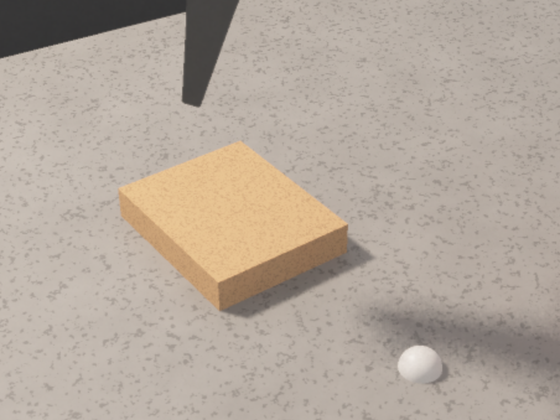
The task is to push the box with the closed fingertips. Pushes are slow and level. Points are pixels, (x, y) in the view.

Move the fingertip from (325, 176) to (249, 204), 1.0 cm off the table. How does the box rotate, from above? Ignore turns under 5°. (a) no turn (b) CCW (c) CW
b
